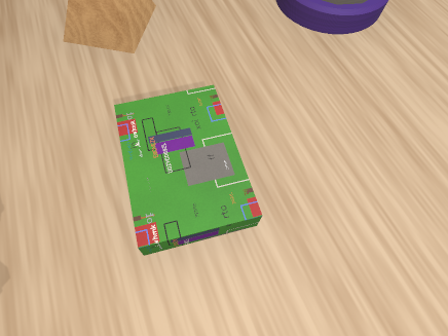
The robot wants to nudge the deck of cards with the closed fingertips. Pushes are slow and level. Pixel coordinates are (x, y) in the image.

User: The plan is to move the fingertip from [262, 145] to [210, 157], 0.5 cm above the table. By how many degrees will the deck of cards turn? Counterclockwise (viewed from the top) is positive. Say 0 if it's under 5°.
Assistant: 0
